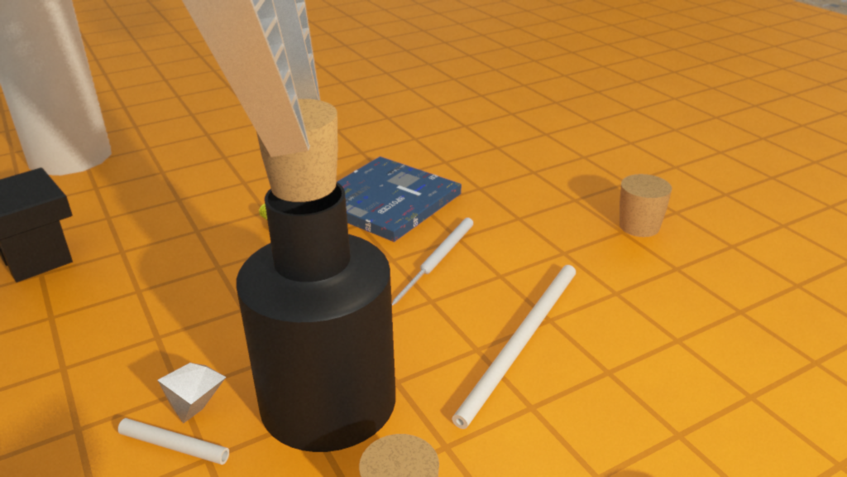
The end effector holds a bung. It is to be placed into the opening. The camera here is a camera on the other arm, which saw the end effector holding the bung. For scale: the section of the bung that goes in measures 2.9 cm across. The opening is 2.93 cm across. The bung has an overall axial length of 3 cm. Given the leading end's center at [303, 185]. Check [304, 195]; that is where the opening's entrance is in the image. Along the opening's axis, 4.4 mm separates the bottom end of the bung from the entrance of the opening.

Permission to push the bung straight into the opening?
Yes. It's lined up and straight, so push it straight in.
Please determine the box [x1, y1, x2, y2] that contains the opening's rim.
[267, 177, 341, 214]
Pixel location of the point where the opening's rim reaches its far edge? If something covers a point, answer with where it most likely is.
[302, 178]
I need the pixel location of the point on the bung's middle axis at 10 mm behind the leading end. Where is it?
[301, 162]
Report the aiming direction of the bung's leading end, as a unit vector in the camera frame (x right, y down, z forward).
[0.01, 0.84, 0.55]
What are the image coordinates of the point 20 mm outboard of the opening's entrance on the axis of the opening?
[299, 149]
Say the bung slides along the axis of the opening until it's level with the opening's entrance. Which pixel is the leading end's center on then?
[304, 195]
